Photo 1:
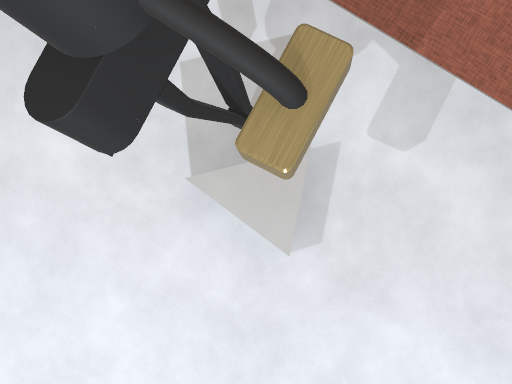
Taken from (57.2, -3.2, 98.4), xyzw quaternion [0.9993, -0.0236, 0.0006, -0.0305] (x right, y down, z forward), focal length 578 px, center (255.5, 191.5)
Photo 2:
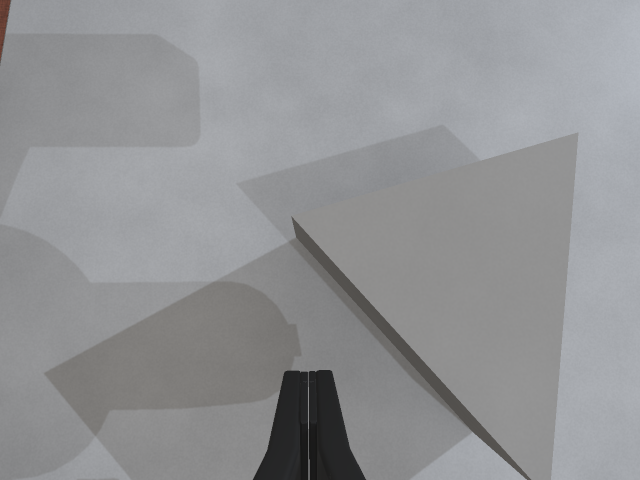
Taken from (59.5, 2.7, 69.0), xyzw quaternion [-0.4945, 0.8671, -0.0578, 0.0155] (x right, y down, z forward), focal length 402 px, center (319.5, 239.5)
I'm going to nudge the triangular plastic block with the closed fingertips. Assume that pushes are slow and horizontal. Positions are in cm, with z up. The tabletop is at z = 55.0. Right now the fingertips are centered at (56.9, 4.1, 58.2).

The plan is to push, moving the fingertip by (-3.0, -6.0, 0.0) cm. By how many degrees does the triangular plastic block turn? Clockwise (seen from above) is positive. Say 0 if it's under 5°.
-38

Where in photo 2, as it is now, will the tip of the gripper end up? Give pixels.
(563, 379)

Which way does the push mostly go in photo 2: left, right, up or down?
right

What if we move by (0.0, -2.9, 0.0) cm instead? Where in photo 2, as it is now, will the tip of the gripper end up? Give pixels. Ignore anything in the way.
(405, 340)

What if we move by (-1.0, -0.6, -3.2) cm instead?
(339, 390)

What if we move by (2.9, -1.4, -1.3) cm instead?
(300, 277)
